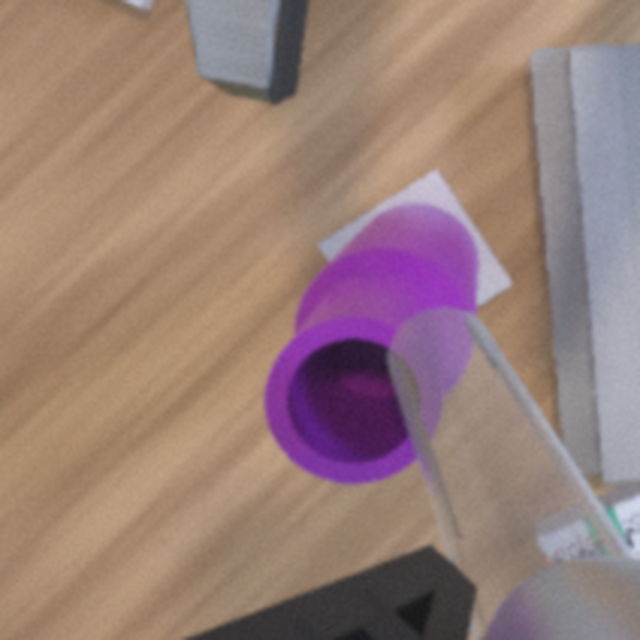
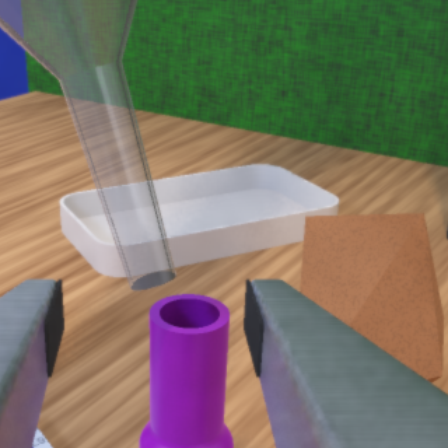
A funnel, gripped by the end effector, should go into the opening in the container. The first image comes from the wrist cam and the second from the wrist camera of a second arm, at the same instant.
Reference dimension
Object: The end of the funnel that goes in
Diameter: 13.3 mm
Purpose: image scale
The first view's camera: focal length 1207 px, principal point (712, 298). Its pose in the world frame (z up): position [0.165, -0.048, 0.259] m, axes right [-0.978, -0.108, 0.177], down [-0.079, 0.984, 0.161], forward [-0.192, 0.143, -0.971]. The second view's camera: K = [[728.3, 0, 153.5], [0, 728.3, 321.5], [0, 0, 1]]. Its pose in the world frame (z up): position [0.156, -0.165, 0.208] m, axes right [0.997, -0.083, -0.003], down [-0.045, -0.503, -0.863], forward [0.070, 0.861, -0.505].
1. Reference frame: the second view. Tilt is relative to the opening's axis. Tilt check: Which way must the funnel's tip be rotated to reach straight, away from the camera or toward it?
The tip must be rotated 12° away from the camera.
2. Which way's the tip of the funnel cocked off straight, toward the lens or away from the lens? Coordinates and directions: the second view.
Toward
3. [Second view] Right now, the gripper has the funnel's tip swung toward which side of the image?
Right
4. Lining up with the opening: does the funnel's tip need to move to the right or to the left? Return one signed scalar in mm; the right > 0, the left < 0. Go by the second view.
8.4
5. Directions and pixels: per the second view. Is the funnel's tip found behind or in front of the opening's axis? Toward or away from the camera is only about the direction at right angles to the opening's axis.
in front
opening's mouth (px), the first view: (354, 401)
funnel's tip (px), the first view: (440, 354)
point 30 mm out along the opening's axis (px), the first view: (317, 483)
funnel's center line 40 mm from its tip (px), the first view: (550, 585)
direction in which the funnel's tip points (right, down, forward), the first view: [-0.39, -0.40, 0.83]
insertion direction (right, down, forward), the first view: [-0.18, -0.16, 0.97]
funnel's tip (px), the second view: (153, 281)
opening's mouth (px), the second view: (189, 313)
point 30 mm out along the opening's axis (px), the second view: (192, 195)
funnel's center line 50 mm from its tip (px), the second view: (84, 49)
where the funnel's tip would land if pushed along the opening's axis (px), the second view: (153, 334)
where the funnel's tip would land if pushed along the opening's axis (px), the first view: (445, 329)
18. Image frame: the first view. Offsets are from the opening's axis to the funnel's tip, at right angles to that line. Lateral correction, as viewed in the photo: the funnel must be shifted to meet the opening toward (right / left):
Left
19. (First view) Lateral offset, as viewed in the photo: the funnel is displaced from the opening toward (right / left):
Right
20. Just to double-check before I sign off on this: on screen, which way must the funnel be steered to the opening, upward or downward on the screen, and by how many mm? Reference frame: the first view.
Downward, 7.9 mm
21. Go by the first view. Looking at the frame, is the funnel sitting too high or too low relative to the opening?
Too high
